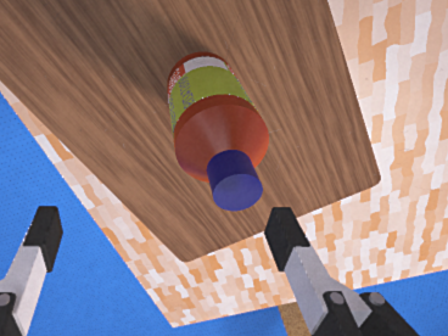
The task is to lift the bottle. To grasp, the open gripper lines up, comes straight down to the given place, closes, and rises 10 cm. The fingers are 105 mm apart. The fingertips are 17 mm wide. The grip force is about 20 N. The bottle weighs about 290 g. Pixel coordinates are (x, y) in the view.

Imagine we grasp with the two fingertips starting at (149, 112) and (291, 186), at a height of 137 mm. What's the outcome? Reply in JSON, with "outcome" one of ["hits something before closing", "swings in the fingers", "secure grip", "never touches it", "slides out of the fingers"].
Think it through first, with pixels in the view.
Way in: clear.
The fingers overlap it by 20 mm from their tips.
Width at the pads: 28 mm
Once gripped, the pads press on it about 5° from head-on.
Weight: about 290 g
Center of mass: (210, 115), 9 mm horizontally from the middle of where it's gripped
The pads can hold that.
Answer: {"outcome": "secure grip"}
